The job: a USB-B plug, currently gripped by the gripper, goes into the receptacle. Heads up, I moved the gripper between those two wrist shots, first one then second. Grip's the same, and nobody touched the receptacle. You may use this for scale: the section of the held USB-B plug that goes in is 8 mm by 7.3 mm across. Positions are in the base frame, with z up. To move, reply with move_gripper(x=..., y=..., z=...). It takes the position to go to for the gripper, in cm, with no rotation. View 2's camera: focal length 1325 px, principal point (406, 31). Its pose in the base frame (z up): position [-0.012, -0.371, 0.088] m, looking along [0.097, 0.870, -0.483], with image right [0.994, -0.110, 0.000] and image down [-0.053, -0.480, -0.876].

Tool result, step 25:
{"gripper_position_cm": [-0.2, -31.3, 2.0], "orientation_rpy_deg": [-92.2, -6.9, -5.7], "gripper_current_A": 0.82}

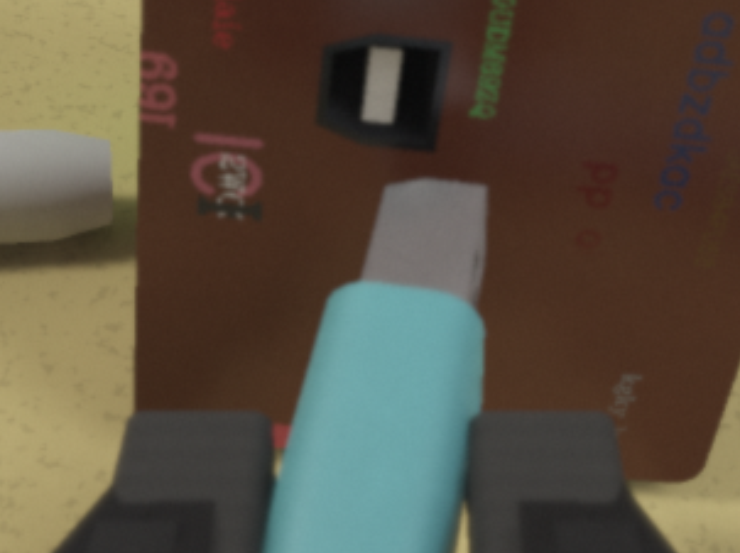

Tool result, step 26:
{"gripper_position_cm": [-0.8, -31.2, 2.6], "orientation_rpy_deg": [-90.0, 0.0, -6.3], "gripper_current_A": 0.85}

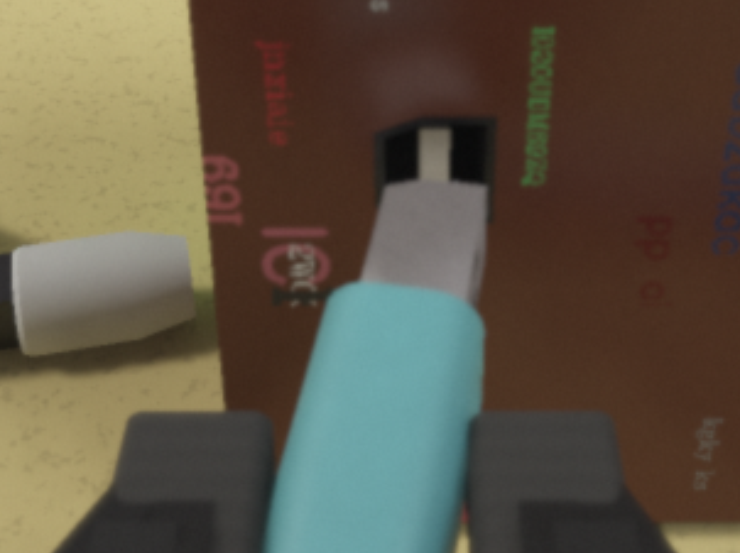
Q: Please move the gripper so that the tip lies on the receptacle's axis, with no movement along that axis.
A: move_gripper(x=-0.8, y=-31.2, z=2.7)
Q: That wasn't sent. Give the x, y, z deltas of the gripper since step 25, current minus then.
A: [-0.6, 0.1, 0.6]
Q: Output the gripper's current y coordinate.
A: -31.2
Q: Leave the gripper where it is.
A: move_gripper(x=-0.8, y=-31.2, z=2.6)
